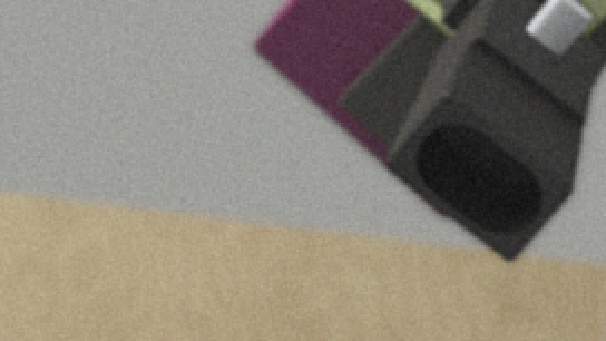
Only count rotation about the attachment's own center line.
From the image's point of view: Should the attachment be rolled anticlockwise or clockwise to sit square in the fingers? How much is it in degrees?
Clockwise, 5 degrees
